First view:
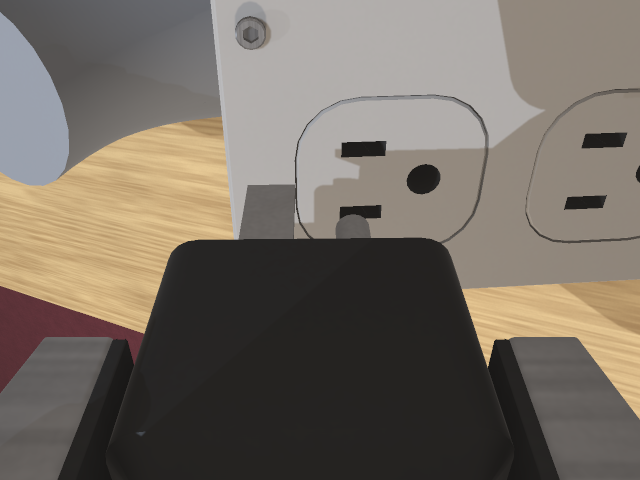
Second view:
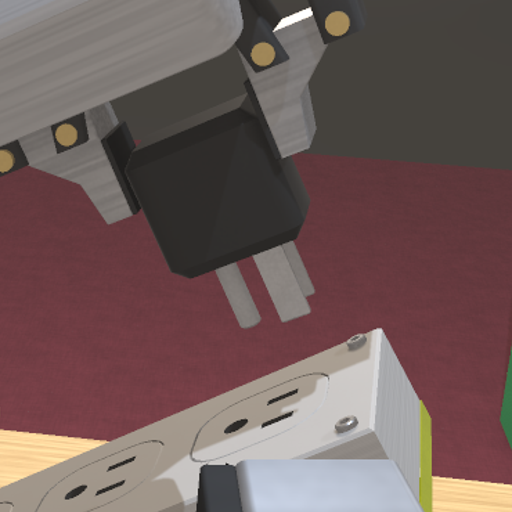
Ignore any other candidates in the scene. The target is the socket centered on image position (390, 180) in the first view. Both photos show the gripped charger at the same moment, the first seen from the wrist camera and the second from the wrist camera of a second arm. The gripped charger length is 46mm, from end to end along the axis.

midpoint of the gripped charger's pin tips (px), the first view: (310, 227)
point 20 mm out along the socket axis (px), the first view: (415, 246)
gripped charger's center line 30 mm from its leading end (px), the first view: (311, 396)
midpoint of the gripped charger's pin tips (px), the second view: (277, 315)
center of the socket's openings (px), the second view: (259, 416)
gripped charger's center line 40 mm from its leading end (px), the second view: (201, 146)
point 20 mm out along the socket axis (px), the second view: (217, 339)
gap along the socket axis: 21 mm
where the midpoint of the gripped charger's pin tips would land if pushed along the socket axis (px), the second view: (322, 399)
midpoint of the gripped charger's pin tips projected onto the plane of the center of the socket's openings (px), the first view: (301, 158)

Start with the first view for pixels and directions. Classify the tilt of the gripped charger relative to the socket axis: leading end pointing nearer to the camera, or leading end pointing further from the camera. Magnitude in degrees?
further, 1°

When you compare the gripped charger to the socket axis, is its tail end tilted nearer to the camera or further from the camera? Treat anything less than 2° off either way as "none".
none

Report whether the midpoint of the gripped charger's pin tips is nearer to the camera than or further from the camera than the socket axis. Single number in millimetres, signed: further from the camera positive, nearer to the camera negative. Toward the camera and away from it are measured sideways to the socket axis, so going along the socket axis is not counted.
-9

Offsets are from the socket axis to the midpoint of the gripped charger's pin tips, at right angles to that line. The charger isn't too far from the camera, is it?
No, it isn't.

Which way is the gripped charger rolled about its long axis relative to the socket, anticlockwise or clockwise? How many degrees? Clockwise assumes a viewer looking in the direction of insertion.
0°

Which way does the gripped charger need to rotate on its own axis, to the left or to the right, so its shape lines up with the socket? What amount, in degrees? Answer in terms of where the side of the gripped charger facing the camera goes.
0°

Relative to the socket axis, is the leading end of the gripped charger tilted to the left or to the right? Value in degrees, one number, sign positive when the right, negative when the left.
4

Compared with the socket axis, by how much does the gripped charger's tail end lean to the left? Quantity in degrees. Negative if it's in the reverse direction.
4

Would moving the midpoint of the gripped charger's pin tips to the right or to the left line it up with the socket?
right

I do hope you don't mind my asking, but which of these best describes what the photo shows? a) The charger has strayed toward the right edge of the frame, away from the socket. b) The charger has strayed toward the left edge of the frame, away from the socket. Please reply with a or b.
b
